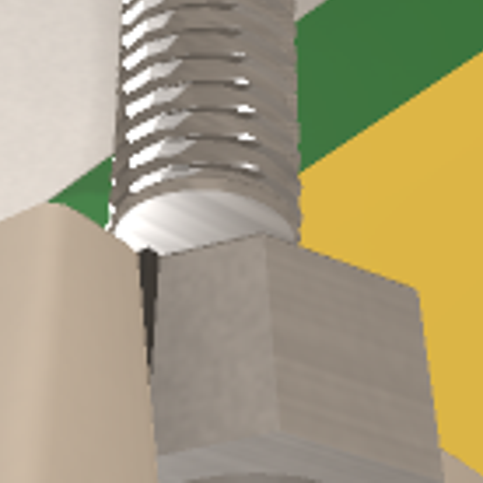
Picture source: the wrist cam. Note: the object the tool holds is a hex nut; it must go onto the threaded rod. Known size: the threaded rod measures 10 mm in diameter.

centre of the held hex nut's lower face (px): (227, 326)
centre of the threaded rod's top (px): (204, 242)
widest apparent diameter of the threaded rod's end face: 192 px
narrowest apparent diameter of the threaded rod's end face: 108 px
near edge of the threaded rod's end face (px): (204, 187)
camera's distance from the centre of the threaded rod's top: 10.5 cm
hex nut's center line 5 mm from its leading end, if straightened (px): (226, 434)
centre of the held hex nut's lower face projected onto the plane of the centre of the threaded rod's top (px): (228, 211)
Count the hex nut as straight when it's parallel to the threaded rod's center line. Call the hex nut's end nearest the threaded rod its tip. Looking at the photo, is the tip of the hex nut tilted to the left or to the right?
To the left.
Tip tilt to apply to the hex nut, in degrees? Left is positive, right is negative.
-4°
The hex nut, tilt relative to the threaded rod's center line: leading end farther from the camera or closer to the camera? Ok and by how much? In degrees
4 degrees closer
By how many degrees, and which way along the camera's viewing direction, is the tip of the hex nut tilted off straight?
4° toward the camera
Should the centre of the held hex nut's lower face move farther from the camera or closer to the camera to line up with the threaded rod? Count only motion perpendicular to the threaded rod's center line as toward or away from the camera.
farther
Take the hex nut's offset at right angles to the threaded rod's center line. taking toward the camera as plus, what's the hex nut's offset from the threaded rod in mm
+2.8 mm
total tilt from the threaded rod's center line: 6 degrees
